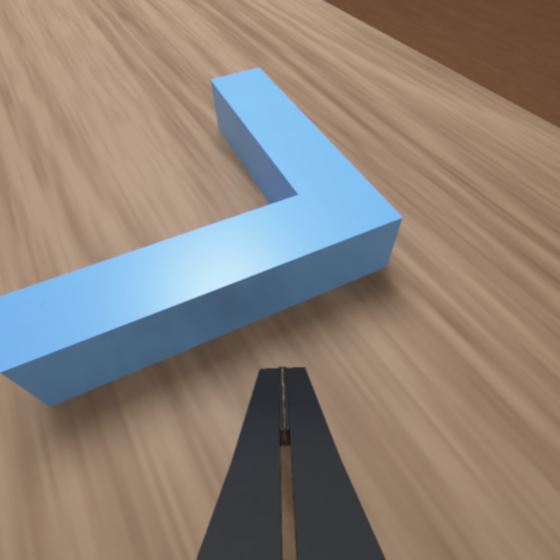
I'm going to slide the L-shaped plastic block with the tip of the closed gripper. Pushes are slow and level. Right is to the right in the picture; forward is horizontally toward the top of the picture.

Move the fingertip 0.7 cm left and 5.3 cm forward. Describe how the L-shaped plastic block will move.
It slides along with almost no turn.

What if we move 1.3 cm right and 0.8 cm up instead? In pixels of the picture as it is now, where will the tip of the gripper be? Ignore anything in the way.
(322, 362)
